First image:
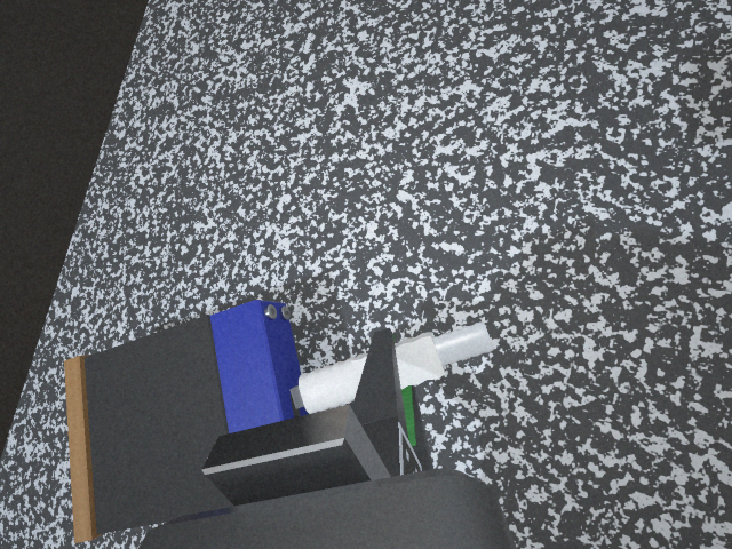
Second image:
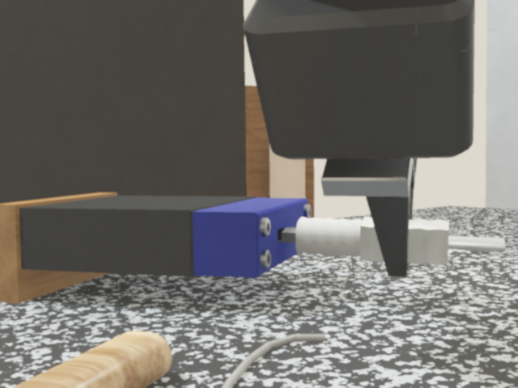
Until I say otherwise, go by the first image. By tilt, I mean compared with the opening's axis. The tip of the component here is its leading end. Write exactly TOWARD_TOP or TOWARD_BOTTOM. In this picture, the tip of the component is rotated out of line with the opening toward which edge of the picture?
TOWARD_BOTTOM

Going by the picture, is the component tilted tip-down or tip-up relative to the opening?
tip-down

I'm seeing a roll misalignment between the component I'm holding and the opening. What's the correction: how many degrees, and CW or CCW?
7° CW

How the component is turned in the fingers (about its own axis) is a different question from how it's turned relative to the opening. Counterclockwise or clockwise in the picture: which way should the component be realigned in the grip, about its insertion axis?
counterclockwise

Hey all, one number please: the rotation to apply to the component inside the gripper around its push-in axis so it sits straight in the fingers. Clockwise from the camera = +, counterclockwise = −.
-30°

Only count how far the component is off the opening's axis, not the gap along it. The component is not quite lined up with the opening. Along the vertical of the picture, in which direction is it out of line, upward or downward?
Upward
